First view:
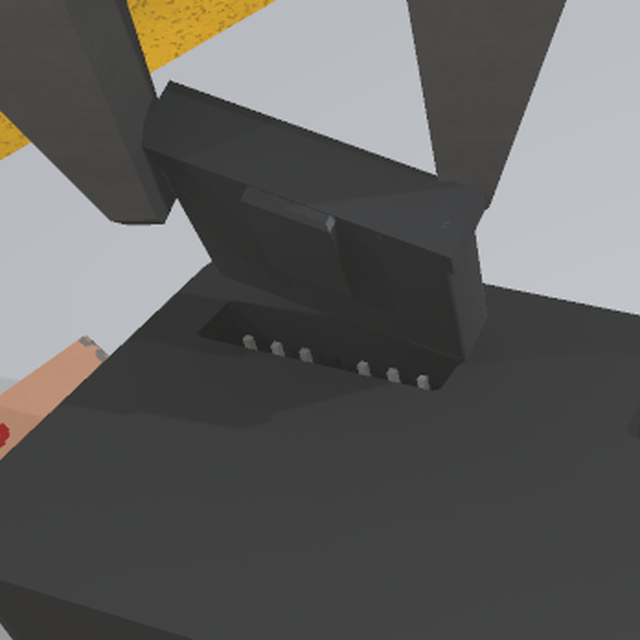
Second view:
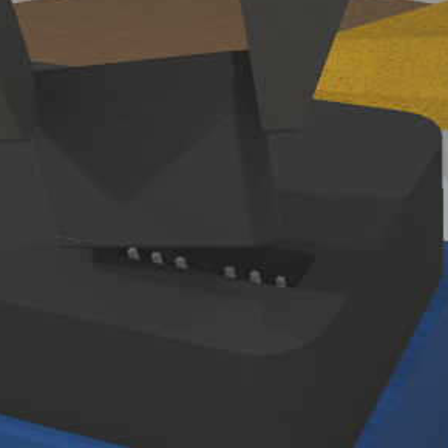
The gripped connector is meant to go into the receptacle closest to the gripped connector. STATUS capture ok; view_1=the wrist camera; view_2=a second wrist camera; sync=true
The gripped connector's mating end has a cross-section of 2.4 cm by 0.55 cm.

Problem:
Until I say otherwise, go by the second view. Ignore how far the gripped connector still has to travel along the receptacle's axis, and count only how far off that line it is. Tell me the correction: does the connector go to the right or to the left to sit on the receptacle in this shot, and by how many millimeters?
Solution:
To the right, 3.1 millimeters

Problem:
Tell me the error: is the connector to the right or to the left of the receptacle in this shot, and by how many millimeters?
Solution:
To the left, 3.1 millimeters

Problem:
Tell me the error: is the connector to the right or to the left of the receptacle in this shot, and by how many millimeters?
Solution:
To the left, 3.1 millimeters

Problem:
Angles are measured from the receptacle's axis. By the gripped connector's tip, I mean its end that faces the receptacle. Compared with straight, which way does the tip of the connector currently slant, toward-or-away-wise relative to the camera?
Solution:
Toward the camera

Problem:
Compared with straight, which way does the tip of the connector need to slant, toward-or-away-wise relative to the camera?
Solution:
Away from the camera

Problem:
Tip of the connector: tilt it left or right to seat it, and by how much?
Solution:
Right by 5°

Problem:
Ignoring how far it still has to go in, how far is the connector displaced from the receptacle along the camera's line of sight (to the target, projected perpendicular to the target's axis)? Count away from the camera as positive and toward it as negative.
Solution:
-1.9 mm

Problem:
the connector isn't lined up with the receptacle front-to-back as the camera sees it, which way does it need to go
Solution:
back, away from the camera
